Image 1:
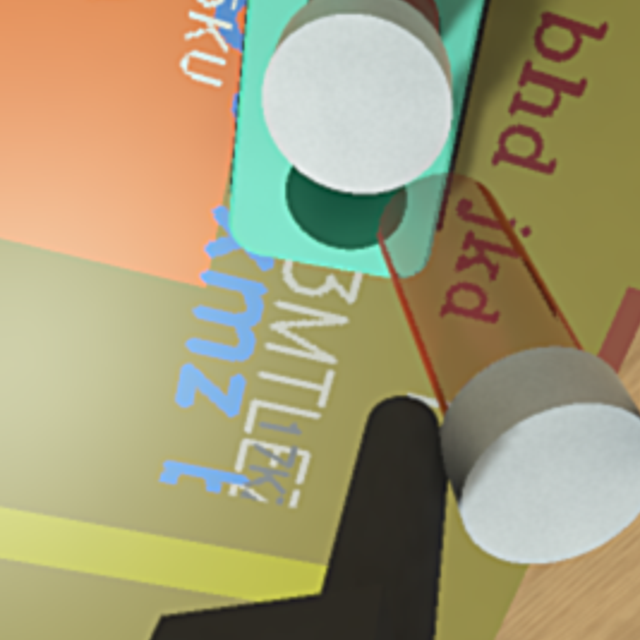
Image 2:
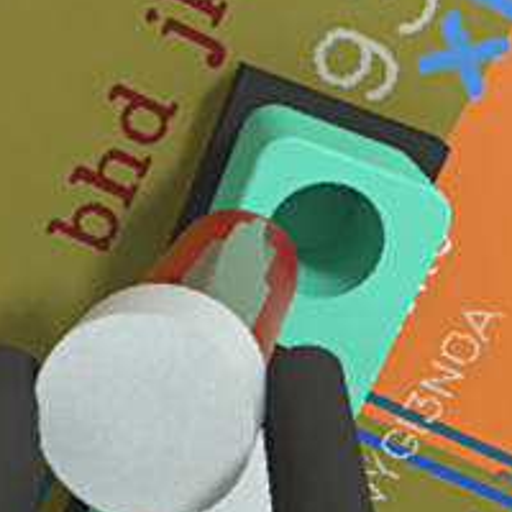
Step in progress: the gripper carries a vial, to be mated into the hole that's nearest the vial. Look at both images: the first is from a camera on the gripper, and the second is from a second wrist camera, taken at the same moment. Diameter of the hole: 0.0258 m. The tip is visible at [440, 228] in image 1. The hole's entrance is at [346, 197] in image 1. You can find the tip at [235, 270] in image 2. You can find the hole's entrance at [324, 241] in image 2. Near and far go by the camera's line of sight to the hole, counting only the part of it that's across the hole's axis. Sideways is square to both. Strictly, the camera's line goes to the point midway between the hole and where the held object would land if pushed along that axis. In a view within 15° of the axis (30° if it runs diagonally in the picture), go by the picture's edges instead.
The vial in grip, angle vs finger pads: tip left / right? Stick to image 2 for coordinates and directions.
Right
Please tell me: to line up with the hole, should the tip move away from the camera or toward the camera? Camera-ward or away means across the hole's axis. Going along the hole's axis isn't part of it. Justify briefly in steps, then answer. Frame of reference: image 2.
Image 2: tip at [235, 270], hole at [324, 241]
Image 1: tip at [440, 228], hole at [346, 197]
Let g be the gap along the axis, d the offset away from image 2's camera, and s the offset to the right in image 2
s ≈ -18.9 mm
In image 2 it looks -2.3 mm out along the axis: 0.32 g + 0.94 d + 0.11 s = -2.3
In image 1 it looks 2.5 mm out along the axis: 0.45 g - 0.67 d + 0.59 s = 2.5
Solving: g = 19.9 mm, d = -7.0 mm
=> Away
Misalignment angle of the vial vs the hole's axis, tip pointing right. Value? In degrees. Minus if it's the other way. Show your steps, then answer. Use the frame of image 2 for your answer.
Tip at [235, 270]
50 mm back along its center line: [184, 352]
If it were straight, that would be at [256, 372]
The difference has a component of 61.0 px left
At about 6.42 px/mm, that's 61.0 / 6.42 = 9.5 mm
Its tail end leans asin(9.5 / 50) = 11° that way, so its tip points right
=> +11
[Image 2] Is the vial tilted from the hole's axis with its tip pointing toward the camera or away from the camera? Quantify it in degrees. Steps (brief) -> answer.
Tip at [235, 270]
50 mm back along its center line: [184, 352]
If it were straight, that would be at [256, 372]
The difference has a component of 38.6 px toward the camera
At about 5.93 px/mm, that's 38.6 / 5.93 = 6.5 mm
Its tail end leans asin(6.5 / 50) = 7° that way, so its tip points away from the camera
=> Away, 7°
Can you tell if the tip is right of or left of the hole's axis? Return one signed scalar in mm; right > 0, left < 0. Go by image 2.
-18.9
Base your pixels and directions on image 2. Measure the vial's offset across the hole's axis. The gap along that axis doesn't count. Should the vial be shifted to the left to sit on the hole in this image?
No
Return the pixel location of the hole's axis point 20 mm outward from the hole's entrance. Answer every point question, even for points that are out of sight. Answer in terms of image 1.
[338, 241]
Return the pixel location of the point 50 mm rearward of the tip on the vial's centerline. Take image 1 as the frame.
[508, 373]
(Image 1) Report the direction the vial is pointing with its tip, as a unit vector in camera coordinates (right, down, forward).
[-0.32, -0.57, 0.75]
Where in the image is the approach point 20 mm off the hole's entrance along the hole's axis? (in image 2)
[338, 271]
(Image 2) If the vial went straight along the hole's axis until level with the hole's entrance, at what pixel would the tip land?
[228, 240]
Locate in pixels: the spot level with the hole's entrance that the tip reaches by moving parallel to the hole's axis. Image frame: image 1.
[440, 185]
